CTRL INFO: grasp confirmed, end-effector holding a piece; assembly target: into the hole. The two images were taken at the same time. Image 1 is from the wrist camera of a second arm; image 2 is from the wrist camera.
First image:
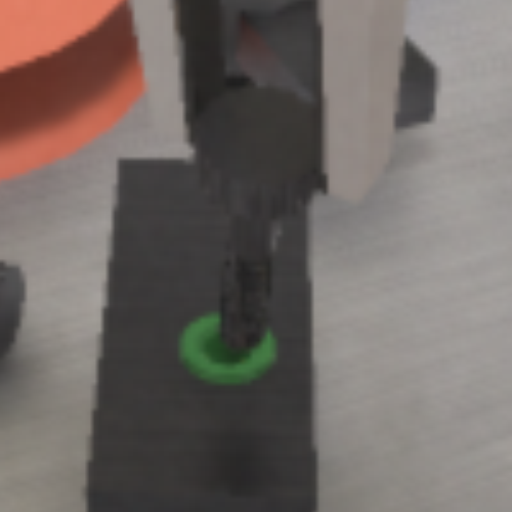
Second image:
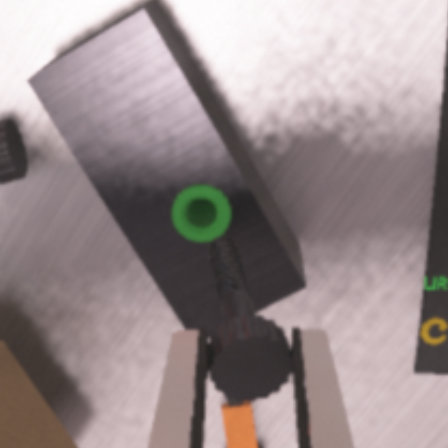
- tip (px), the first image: (242, 332)
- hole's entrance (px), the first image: (227, 343)
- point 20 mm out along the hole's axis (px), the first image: (232, 220)
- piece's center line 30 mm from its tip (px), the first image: (257, 182)
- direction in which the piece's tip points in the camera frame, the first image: [-0.04, 0.56, 0.83]
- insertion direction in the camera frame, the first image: [-0.02, 0.76, 0.65]
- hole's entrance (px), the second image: (201, 214)
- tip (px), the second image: (222, 247)
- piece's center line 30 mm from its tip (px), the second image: (244, 339)
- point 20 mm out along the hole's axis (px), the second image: (196, 247)
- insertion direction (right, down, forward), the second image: [0.01, -0.43, 0.90]
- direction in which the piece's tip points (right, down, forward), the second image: [-0.14, -0.61, 0.78]
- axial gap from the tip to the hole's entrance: 7.3 mm
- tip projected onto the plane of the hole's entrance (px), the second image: (223, 235)
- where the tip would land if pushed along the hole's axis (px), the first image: (240, 376)
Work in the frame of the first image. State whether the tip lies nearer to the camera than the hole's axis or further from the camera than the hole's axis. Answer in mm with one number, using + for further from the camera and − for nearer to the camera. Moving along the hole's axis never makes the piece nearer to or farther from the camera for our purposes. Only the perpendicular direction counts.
-6.1
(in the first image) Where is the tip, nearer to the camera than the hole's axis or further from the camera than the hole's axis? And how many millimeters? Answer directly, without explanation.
nearer, 6.1 mm
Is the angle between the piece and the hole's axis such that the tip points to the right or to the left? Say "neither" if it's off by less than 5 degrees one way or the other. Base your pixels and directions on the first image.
neither
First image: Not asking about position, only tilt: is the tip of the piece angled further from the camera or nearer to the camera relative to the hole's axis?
further
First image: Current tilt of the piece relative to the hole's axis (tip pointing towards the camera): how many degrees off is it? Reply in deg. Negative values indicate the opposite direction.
-15
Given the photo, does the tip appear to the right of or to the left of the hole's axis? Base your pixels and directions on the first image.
right
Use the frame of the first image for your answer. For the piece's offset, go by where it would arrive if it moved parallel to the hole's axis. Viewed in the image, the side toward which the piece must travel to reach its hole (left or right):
Left
